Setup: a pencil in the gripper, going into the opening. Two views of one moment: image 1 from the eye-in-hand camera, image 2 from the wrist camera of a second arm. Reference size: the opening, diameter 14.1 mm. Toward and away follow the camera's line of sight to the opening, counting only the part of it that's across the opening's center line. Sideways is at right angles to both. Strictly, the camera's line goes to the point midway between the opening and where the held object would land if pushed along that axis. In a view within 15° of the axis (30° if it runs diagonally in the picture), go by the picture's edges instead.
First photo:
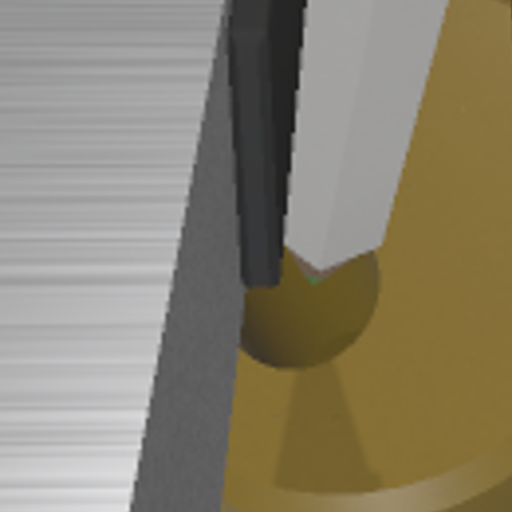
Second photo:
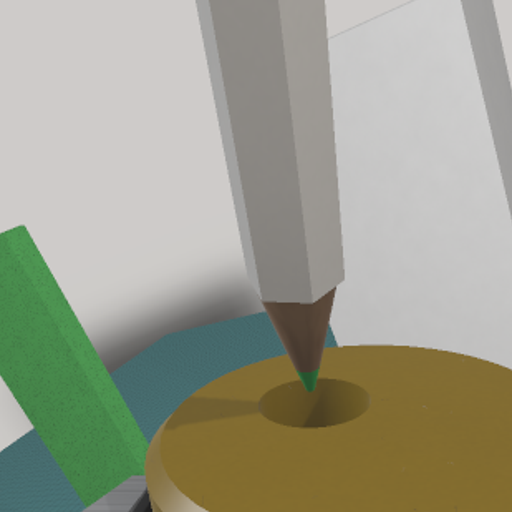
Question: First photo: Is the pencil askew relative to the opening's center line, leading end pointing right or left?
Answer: Left

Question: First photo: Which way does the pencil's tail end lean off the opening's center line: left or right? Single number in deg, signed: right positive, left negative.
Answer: 13

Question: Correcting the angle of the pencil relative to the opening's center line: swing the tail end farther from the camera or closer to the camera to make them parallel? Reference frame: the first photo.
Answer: Farther

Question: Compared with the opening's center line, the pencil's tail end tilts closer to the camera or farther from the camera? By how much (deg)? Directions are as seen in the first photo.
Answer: Closer, 8°

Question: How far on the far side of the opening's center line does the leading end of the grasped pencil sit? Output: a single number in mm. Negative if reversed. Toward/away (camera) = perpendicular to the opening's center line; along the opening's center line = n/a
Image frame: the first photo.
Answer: -1

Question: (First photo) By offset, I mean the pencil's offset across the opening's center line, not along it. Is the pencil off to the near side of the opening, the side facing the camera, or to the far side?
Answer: near
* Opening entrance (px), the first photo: (300, 287)
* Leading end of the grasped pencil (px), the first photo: (314, 277)
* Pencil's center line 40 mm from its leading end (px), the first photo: (358, 56)
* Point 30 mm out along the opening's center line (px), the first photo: (217, 132)
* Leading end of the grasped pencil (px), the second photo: (310, 389)
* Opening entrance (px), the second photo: (314, 401)
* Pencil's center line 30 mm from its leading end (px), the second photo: (276, 128)
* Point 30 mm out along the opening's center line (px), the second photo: (297, 133)
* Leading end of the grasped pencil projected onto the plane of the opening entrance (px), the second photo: (311, 407)
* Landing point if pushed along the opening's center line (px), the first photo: (319, 288)
